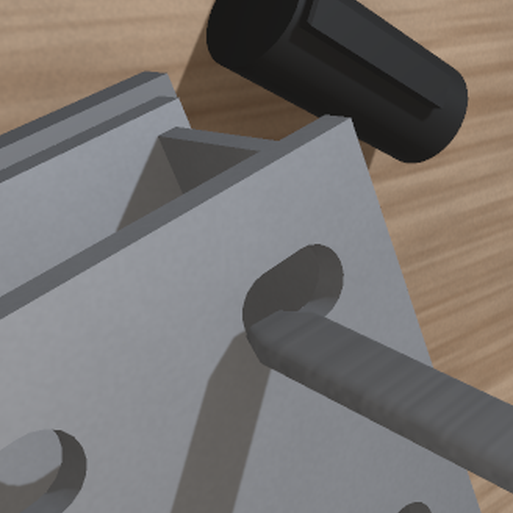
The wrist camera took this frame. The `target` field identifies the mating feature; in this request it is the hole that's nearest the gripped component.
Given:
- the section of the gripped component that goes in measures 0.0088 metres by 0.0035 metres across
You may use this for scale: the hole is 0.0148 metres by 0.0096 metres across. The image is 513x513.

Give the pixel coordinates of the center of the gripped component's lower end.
(265, 325)

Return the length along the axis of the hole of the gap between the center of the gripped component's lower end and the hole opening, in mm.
1.7

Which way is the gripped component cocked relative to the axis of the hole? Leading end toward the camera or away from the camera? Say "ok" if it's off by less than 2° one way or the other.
toward

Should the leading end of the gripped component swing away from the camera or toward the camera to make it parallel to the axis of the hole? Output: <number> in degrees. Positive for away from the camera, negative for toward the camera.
7

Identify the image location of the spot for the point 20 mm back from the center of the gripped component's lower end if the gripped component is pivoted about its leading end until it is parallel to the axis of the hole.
(390, 362)

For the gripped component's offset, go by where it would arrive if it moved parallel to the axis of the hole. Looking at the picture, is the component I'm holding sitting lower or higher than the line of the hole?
lower

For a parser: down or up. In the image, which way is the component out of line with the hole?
down

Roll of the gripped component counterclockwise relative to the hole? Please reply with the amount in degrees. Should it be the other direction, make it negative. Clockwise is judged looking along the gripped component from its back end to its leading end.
-7

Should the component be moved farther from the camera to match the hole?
Yes

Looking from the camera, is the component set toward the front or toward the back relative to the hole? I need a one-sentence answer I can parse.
It is set toward the front.

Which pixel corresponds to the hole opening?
(295, 295)

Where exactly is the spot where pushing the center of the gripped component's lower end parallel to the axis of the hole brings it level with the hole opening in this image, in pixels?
(256, 323)

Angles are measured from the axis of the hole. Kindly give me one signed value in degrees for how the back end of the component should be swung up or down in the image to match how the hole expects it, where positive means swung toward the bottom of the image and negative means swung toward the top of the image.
-8°
